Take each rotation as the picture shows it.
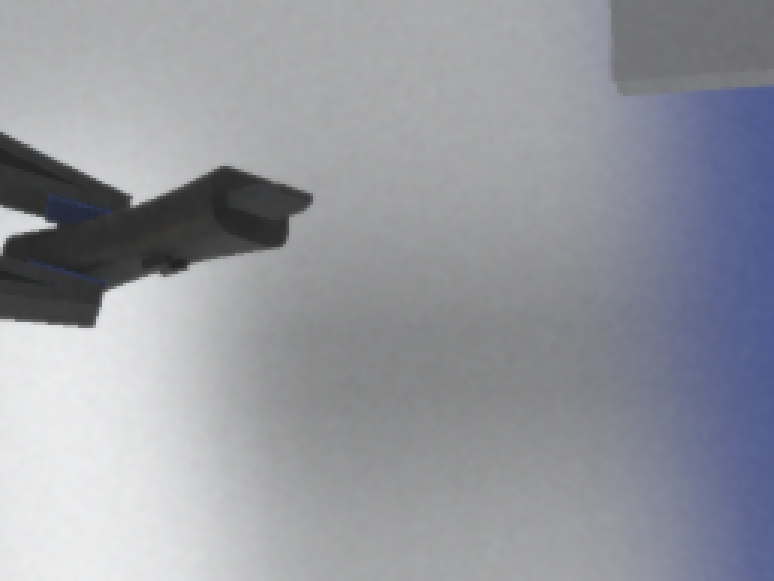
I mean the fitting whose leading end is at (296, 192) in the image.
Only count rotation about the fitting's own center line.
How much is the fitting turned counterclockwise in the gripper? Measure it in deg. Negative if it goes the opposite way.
19.5
